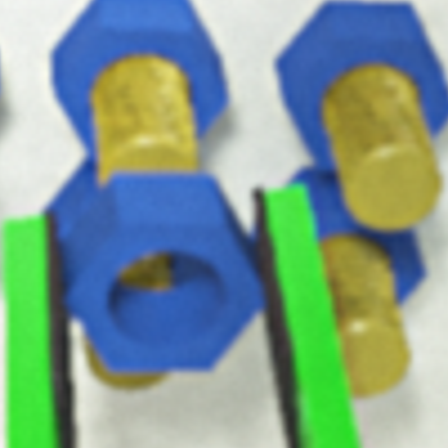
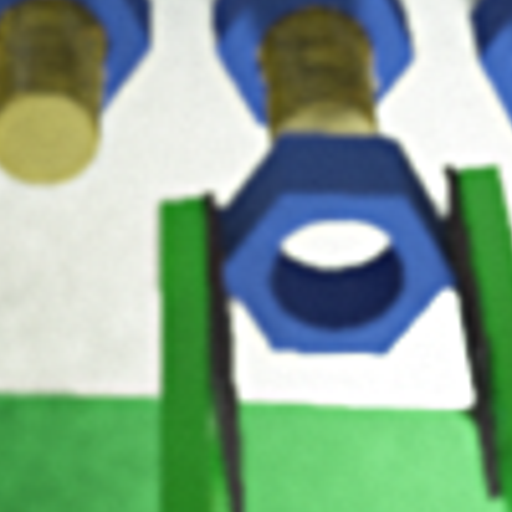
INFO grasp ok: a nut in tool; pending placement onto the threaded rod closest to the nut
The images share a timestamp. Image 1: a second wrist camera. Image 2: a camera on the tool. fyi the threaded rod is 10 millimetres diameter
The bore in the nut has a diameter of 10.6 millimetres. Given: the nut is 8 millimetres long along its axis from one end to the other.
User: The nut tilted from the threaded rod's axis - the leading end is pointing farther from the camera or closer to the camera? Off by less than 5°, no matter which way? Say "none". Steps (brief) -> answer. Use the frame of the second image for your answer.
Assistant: Leading end at (333, 211)
10 mm back along its center line: (338, 291)
If it were straight, that would be at (341, 288)
The difference has a component of 2.3 px farther from the camera
At about 10.37 px/mm, that's 2.3 / 10.37 = 0.2 mm
Its back end leans asin(0.2 / 10) = 1° that way, so its leading end points closer to the camera
So: none
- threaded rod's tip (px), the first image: (150, 181)
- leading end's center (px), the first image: (157, 244)
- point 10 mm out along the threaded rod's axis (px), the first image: (157, 244)
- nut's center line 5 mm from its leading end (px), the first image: (162, 276)
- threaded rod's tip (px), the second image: (326, 153)
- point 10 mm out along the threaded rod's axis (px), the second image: (334, 224)
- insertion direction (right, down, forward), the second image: [-0.04, -0.48, 0.88]
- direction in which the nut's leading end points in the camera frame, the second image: [-0.01, -0.50, 0.86]
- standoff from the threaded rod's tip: 9.2 mm
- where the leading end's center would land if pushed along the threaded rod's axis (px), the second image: (325, 146)
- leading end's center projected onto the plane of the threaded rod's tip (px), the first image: (151, 187)
